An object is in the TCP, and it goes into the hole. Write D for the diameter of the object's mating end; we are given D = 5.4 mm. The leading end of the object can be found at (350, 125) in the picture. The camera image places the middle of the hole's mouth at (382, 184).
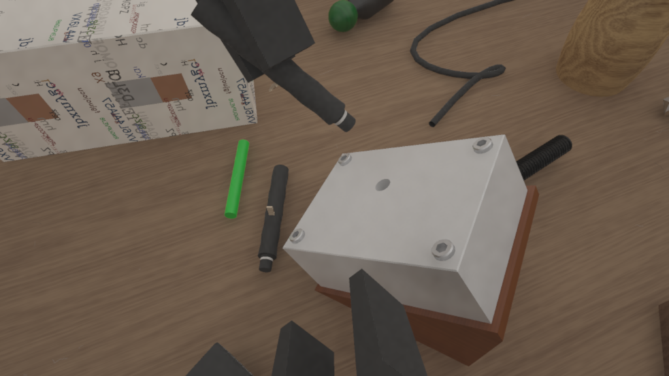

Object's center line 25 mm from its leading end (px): (288, 75)
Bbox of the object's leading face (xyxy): [344, 118, 356, 132]
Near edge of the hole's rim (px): (385, 188)
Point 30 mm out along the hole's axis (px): (340, 123)

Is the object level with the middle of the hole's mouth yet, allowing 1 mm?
No
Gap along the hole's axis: 2.90 cm
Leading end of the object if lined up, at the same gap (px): (342, 125)
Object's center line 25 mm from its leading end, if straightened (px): (306, 59)
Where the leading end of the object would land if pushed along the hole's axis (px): (390, 186)

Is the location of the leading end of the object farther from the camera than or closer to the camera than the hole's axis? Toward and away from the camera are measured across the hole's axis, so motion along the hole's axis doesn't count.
Closer

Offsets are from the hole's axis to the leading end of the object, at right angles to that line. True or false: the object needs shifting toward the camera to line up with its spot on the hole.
False

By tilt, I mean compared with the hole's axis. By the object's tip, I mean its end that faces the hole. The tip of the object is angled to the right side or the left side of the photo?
It is angled to the right side.

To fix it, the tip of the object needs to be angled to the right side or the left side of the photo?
It needs to be angled to the left side.

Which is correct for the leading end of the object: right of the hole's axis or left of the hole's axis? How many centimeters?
0.22 cm right
